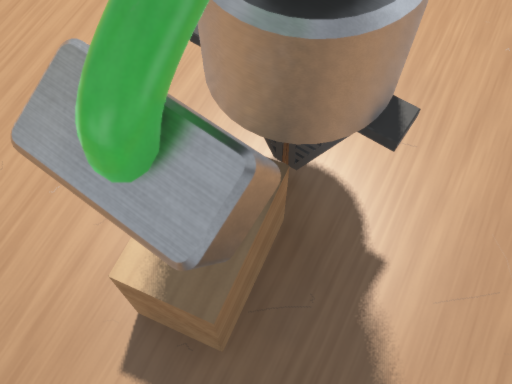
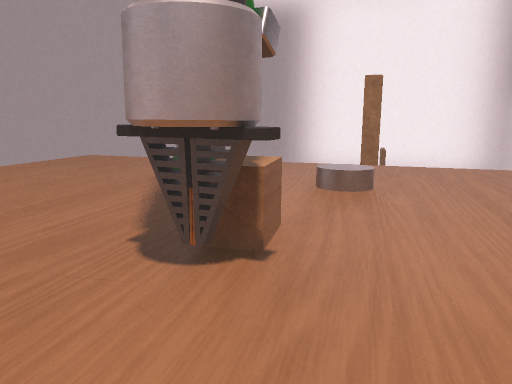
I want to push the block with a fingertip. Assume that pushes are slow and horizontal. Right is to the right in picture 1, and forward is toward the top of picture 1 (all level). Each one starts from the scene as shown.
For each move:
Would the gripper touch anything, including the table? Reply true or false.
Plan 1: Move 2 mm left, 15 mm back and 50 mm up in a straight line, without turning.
false
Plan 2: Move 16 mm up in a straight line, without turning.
false
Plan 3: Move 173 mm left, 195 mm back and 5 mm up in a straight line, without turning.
true
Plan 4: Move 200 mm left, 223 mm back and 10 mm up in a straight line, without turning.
true
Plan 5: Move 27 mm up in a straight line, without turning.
false
